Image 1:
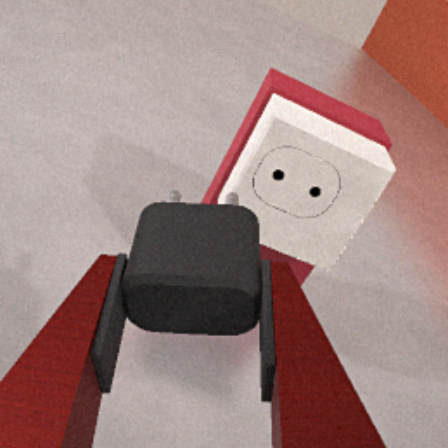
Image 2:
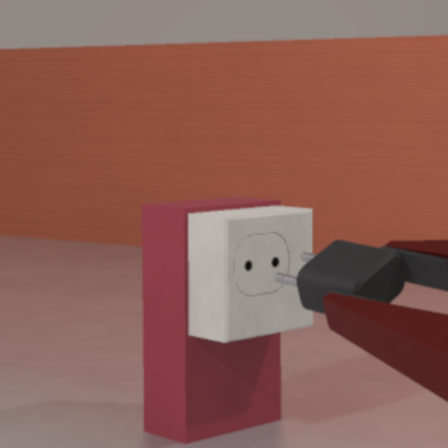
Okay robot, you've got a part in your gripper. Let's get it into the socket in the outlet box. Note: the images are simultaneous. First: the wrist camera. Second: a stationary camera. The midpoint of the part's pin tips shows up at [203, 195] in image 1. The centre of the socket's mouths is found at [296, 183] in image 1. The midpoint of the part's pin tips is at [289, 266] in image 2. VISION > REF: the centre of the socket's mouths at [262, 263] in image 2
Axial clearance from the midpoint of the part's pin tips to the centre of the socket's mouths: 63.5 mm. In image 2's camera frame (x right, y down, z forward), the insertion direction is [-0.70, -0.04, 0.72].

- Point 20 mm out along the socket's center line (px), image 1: [298, 204]
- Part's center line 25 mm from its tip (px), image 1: [197, 244]
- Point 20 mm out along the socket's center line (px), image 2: [289, 267]
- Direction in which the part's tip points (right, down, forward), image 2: [-0.75, -0.13, 0.64]
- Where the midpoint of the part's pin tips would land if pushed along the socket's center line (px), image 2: [198, 253]
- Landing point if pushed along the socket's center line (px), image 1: [220, 127]
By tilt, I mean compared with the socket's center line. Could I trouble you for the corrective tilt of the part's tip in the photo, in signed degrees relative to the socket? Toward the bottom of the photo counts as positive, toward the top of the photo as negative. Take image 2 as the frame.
+4°
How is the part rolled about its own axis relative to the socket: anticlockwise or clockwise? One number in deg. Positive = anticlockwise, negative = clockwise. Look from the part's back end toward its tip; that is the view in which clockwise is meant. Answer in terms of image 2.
24
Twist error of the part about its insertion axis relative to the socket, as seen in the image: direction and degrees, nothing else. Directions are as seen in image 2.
counterclockwise 24°
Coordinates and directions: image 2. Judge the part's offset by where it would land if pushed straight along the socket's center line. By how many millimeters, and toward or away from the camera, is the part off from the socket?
43.7 mm toward the camera.
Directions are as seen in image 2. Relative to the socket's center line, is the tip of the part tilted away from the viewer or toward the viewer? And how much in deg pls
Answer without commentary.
6 degrees toward
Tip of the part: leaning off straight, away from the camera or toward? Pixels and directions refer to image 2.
Toward
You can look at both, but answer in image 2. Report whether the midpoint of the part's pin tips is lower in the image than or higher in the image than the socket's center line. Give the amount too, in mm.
0.6 mm higher
